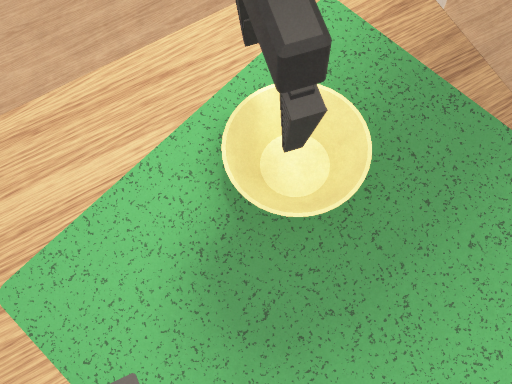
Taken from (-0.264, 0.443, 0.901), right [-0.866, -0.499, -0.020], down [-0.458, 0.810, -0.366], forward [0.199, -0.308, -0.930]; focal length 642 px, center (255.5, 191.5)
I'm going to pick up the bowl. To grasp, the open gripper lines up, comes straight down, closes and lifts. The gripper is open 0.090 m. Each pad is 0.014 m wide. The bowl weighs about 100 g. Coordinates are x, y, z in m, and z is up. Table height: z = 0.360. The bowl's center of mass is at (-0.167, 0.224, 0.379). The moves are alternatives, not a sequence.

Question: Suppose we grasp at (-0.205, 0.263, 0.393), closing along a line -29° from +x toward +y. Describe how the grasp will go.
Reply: It swings in the fingers, since they grip too far from its center of mass.

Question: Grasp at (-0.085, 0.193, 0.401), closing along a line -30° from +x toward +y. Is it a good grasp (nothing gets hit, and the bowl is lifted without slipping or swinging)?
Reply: No
